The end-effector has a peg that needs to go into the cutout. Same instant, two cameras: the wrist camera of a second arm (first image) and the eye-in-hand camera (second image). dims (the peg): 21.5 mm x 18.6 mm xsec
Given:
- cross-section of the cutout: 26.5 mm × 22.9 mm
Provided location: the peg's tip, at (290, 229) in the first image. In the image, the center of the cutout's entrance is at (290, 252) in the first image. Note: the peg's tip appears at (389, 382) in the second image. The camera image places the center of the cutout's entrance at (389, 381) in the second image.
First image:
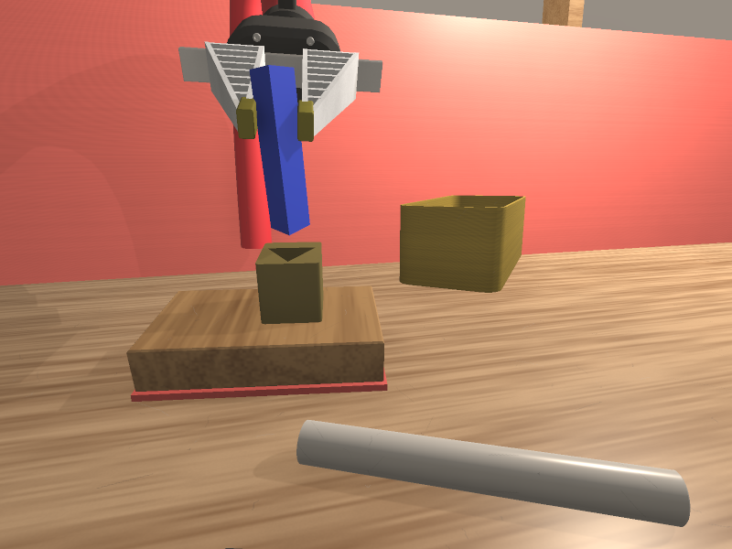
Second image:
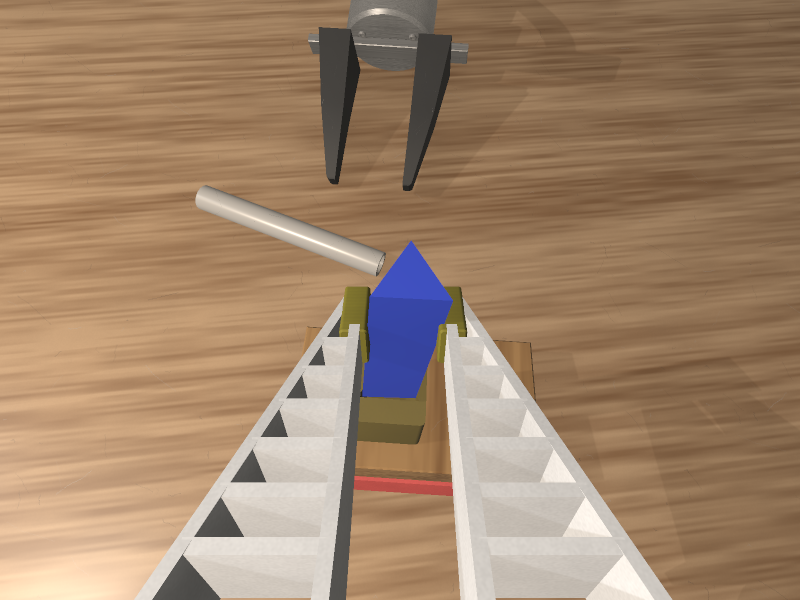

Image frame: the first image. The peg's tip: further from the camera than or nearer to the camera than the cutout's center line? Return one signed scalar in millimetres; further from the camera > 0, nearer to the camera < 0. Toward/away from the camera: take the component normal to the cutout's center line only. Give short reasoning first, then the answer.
The first image: tip at (290, 229), cutout at (290, 252)
The second image: tip at (389, 382), cutout at (389, 381)
Let g be the gap along the axis, d the offset away from the first image's camera, and s the offset to the right in the first image
s ≈ 0.6 mm
In the first image it looks 12.4 mm out along the axis: 0.95 g + 0.31 d = 12.4
In the second image it looks -0.3 mm out along the axis: 0.35 g - 0.93 d - 0.09 s = -0.3
Solving: g = 11.5 mm, d = 4.6 mm
Answer: 4.6
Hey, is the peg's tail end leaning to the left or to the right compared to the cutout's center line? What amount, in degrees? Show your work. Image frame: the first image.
Tip at (290, 229)
50 mm back along its center line: (278, 131)
If it were straight, that would be at (283, 131)
The difference has a component of 5.4 px to the left
At about 2.05 px/mm, that's 5.4 / 2.05 = 2.6 mm
Its tail end leans asin(2.6 / 50) = 3° that way, so its tip points to the right
Answer: 3 deg left
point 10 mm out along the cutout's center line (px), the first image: (289, 234)
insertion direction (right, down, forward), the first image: [0.00, 0.93, 0.36]
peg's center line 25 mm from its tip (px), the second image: (394, 358)
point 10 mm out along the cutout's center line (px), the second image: (390, 373)
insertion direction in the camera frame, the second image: [-0.05, 0.49, 0.87]
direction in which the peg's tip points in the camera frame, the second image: [-0.10, 0.49, 0.87]
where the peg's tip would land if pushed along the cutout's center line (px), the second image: (388, 392)
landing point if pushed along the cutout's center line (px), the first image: (291, 249)
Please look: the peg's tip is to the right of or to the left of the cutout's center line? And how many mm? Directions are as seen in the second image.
0.1 mm left
